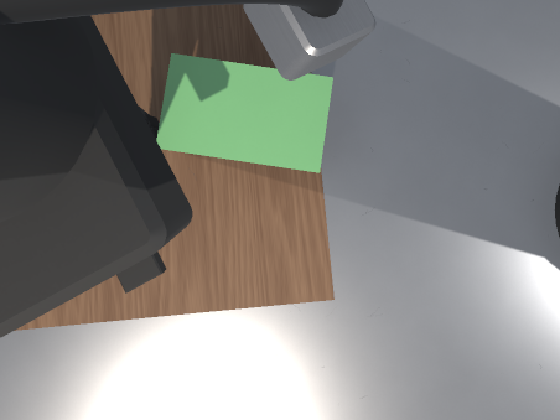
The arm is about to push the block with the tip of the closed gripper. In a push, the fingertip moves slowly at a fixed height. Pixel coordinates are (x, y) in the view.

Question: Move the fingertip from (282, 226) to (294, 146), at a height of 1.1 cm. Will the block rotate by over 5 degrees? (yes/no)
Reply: yes

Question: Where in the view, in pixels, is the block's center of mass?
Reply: (248, 117)

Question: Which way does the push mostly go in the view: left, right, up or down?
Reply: up
